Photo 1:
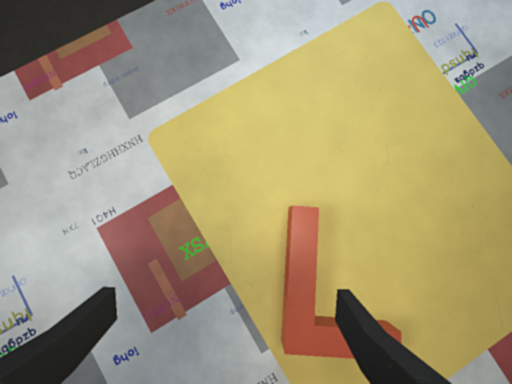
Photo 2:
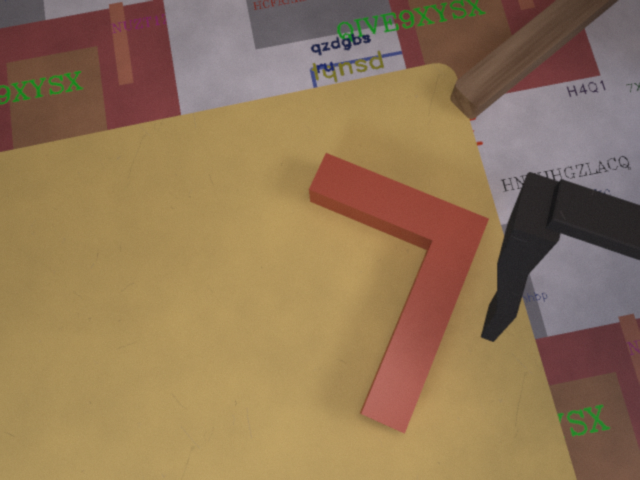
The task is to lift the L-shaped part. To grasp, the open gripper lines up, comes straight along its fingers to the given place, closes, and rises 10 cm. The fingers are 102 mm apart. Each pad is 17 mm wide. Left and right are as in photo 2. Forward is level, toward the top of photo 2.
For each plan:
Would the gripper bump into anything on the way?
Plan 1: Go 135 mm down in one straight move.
No
